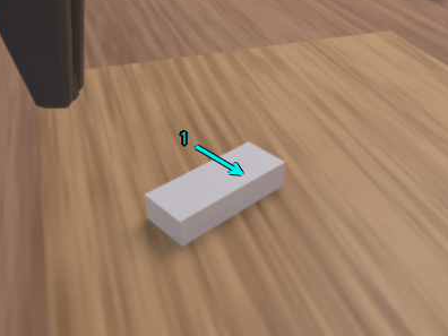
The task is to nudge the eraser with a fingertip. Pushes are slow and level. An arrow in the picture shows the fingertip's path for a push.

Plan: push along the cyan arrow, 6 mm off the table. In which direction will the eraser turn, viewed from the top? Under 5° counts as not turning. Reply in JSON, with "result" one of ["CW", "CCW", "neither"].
{"result": "CW"}
